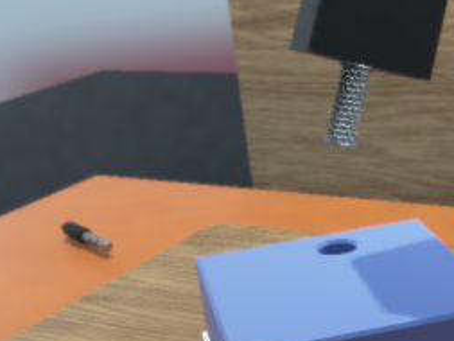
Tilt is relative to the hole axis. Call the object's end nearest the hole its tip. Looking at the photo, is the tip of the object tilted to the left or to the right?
To the left.
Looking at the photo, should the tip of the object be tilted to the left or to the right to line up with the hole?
To the right.
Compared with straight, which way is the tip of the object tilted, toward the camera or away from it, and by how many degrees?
Toward the camera, 11°
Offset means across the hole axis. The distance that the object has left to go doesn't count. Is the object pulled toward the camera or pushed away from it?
pushed
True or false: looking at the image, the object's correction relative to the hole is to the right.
False
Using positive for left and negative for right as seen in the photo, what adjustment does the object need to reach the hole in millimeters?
+3.3 mm
